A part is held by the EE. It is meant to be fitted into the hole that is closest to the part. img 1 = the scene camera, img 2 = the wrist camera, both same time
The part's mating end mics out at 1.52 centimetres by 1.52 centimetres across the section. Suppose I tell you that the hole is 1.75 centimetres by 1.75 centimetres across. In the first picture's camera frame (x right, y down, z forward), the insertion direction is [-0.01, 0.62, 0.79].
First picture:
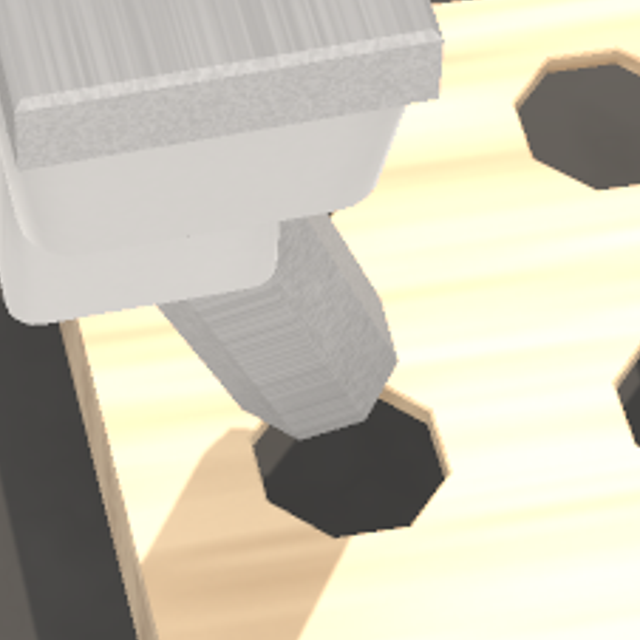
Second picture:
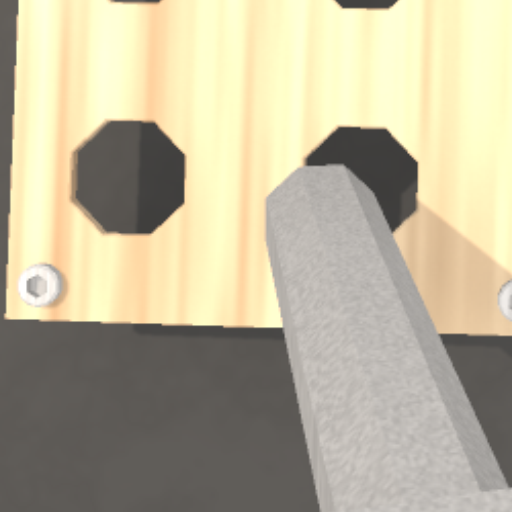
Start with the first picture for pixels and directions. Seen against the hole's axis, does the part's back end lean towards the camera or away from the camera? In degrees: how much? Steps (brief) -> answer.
Tip at (313, 356)
20 mm back along its center line: (269, 296)
If it were straight, that would be at (329, 222)
The difference has a component of 67.5 px towards the camera
At about 8.87 px/mm, that's 67.5 / 8.87 = 7.6 mm
Its back end leans asin(7.6 / 20) = 22° that way, so its tip points away from the camera
=> 22° towards
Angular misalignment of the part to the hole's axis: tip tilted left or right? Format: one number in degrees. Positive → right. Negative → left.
13
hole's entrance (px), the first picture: (349, 454)
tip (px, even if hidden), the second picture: (318, 212)
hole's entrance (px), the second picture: (360, 185)
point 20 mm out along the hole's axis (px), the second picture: (345, 199)
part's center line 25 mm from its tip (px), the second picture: (349, 308)
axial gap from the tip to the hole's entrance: 9.8 mm
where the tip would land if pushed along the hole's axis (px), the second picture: (327, 204)
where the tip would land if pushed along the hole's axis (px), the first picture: (305, 418)
